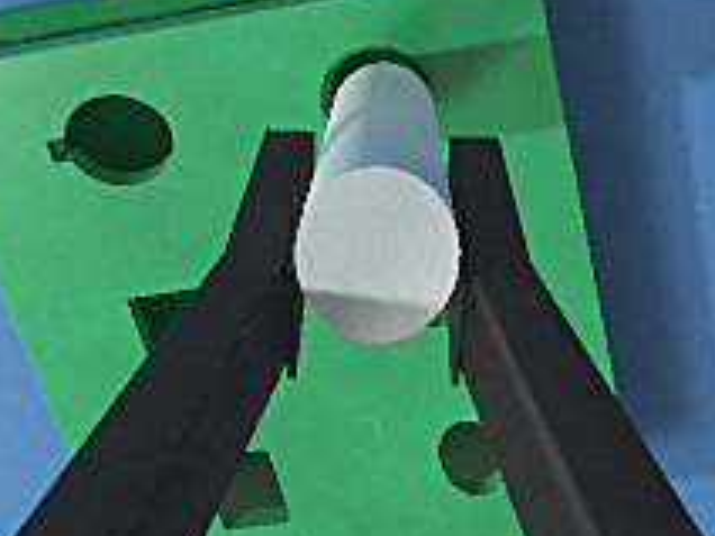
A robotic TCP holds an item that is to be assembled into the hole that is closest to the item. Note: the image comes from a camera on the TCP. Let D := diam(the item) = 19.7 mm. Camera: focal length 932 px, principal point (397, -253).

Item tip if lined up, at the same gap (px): (378, 116)
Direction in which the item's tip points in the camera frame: [0.00, 0.15, 0.99]
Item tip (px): (383, 115)
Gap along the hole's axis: 5.9 mm
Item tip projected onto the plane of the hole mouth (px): (384, 95)

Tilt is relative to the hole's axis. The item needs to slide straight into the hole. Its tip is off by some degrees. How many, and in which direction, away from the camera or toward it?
26 degrees, away from the camera.
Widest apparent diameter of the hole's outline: 100 px
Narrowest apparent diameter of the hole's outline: 83 px
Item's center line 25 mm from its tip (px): (382, 151)
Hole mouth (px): (379, 96)
